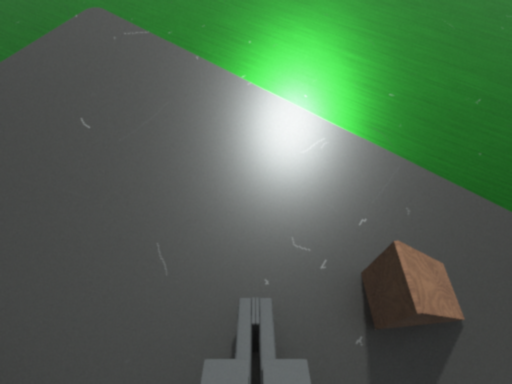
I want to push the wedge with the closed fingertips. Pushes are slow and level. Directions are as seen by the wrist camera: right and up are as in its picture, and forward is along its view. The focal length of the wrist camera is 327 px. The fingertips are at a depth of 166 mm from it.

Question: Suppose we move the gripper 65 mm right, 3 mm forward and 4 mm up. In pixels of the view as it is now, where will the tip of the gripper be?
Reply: (380, 300)

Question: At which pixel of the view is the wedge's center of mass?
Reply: (410, 289)

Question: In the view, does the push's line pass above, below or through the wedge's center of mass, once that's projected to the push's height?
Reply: Through it

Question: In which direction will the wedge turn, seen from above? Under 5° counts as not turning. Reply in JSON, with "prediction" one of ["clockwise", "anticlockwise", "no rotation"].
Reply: {"prediction": "no rotation"}
